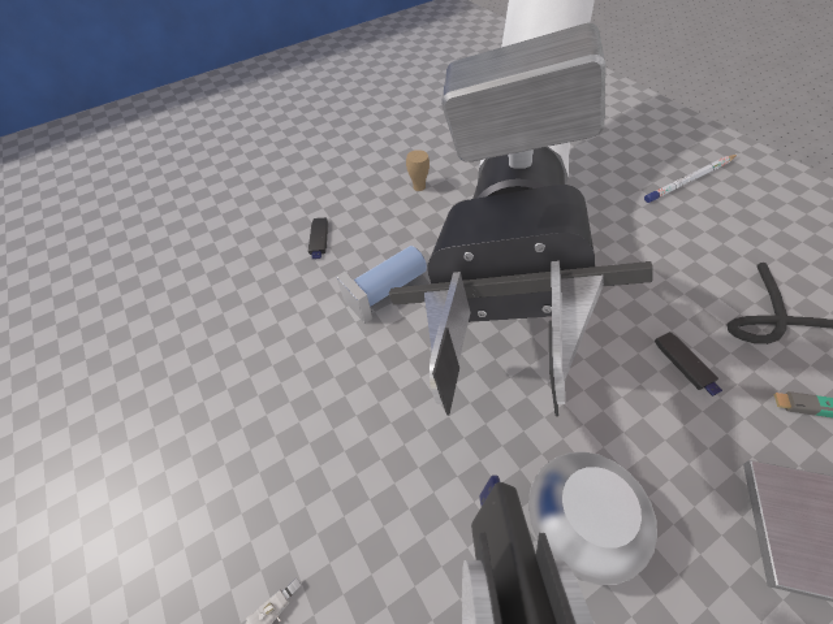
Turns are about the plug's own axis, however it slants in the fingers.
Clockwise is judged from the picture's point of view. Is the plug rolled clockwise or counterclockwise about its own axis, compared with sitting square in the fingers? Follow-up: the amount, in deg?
clockwise, 24.3°
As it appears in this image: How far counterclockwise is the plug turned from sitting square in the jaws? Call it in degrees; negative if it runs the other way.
-24.3
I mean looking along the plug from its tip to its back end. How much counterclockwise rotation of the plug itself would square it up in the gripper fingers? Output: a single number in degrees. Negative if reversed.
-24.3
